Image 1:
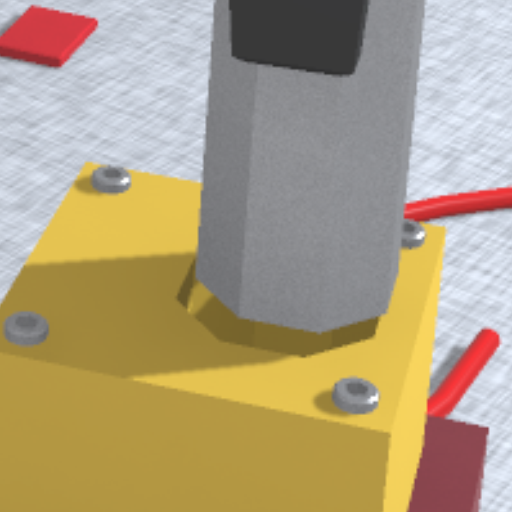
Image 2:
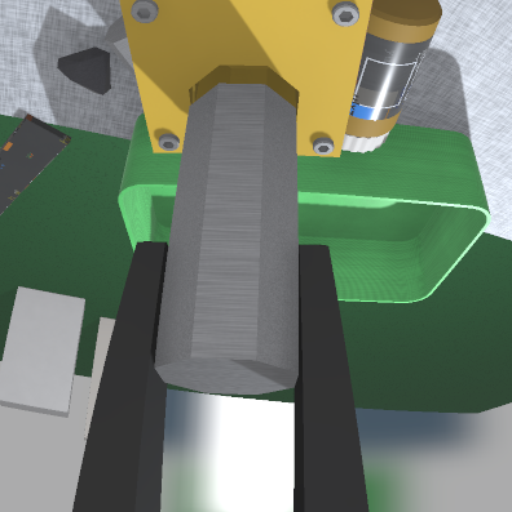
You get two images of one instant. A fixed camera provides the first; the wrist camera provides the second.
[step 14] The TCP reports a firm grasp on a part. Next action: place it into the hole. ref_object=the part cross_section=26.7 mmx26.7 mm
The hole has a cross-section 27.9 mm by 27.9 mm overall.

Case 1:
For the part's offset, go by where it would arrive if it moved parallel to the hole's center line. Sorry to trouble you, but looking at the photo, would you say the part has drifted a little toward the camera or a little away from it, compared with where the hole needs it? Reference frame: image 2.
away
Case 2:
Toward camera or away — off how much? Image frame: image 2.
2 mm away from the camera.
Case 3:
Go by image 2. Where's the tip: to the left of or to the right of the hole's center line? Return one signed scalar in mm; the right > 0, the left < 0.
0
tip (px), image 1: (297,275)
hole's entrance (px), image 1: (281,296)
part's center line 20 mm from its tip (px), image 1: (308,147)
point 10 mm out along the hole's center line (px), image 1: (287,233)
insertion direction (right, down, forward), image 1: [-0.04, 0.95, 0.31]
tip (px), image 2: (242,121)
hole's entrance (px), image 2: (244,106)
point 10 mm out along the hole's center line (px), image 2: (242,133)
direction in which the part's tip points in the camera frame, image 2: [0.03, -0.88, 0.47]
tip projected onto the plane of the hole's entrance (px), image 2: (243,111)
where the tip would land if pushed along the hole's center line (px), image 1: (295,299)
